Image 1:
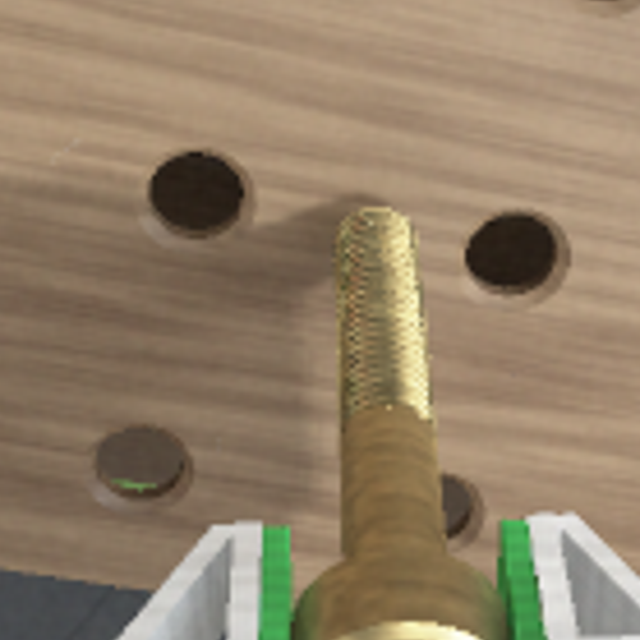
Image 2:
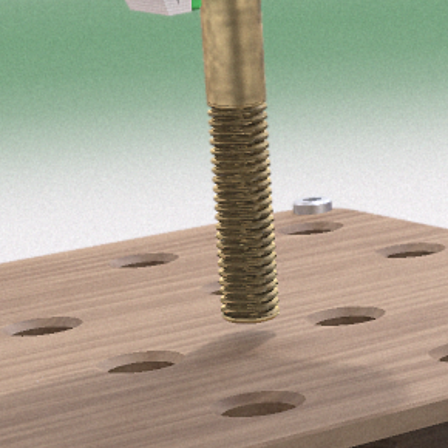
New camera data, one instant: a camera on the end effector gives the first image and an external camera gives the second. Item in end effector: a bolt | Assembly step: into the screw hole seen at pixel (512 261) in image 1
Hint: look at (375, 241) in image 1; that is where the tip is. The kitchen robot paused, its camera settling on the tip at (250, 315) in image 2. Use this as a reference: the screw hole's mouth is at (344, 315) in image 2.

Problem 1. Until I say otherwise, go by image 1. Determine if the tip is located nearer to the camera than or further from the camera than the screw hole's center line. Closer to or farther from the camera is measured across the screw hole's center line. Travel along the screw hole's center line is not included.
nearer
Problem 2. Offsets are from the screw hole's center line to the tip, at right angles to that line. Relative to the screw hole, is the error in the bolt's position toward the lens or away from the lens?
Toward the lens
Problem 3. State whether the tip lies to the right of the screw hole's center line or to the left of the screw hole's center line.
left
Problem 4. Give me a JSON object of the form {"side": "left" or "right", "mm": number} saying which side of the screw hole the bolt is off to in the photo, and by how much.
{"side": "left", "mm": 12.3}
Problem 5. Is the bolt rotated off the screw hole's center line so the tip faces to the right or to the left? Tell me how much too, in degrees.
3° right
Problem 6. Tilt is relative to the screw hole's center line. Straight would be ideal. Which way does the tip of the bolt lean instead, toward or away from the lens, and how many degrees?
Toward the lens, 5°
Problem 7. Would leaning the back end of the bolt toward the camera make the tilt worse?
No
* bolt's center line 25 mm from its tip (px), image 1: (385, 407)
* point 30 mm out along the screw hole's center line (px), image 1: (564, 433)
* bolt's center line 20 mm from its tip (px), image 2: (241, 171)
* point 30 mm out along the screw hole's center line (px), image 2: (324, 101)
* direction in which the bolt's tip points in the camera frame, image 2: [0.00, 0.95, 0.31]
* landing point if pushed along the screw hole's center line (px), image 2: (252, 335)
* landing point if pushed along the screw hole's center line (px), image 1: (373, 227)
